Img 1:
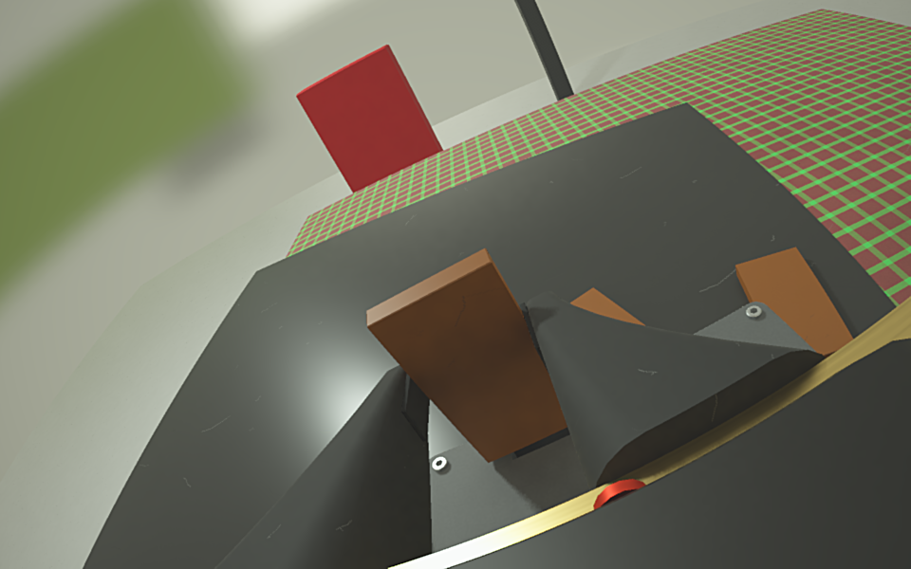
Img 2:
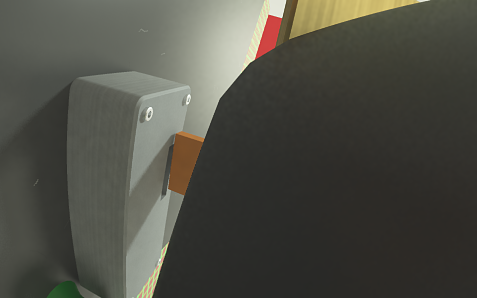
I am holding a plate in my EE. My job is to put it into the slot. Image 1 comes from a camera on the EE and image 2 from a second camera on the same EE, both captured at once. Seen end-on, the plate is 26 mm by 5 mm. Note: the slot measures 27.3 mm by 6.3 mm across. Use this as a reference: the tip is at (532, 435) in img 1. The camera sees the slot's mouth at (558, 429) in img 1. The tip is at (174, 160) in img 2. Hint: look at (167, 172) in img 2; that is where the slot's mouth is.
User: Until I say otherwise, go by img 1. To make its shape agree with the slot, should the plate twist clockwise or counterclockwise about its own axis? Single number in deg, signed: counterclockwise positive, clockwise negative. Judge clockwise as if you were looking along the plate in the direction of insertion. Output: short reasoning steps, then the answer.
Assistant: Across its tip, its midline runs from (486, 455) to (578, 413)
Matched to the slot, that would run from (486, 456) to (578, 412)
So it's rolled about 1° clockwise
Answer: 1
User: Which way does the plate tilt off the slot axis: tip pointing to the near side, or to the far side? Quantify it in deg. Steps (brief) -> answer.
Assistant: If it were straight, the plate would be seen about 42° from end-on
It's seen about 37° from end-on
Its rear end leans 42 - 37 = 5° to the near side, so its tip points to the far side
Answer: far side, 5°
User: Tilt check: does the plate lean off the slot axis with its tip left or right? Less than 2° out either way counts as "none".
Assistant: right
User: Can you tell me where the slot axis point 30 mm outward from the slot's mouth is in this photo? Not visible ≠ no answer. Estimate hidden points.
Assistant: (517, 349)
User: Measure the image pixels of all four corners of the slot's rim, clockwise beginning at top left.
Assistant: (507, 442), (602, 398), (611, 415), (512, 460)
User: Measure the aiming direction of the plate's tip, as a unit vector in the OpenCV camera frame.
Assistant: [0.45, 0.69, 0.57]
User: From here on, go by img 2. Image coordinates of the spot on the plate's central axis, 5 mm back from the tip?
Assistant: (184, 164)
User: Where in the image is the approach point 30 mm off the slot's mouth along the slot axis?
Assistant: (231, 195)
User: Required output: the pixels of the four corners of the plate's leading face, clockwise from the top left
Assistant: (175, 133), (181, 130), (173, 184), (167, 188)
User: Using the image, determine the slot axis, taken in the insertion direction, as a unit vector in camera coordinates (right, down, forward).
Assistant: [-0.95, -0.31, 0.09]
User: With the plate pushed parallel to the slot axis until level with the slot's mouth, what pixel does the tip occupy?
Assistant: (169, 159)
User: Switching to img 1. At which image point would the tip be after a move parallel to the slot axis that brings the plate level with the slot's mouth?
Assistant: (534, 439)
